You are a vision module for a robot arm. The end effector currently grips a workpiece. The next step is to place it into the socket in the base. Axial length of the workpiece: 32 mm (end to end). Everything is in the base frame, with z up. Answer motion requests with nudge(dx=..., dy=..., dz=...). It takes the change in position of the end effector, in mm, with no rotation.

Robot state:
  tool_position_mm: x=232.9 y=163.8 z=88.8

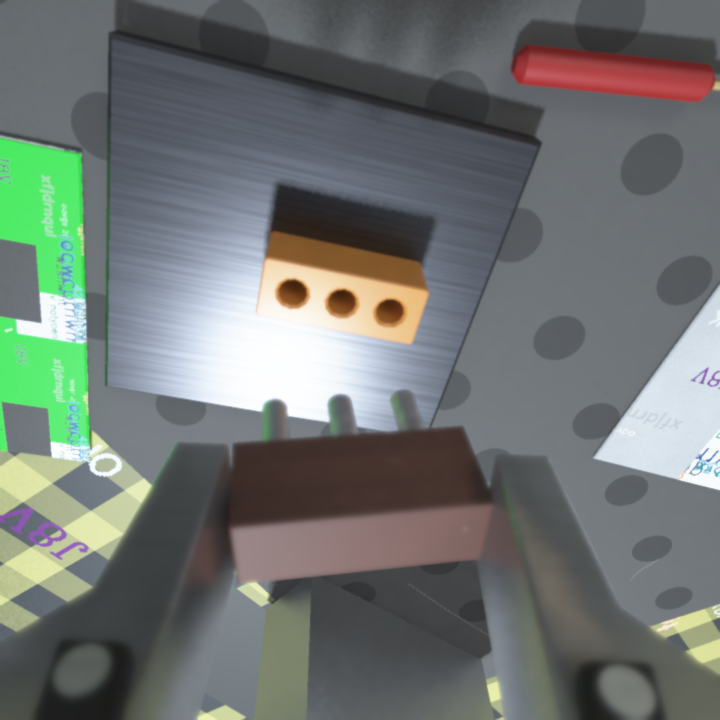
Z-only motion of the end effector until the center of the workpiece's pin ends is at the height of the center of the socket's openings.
nudge(dx=0.0, dy=0.0, dz=-38.1)
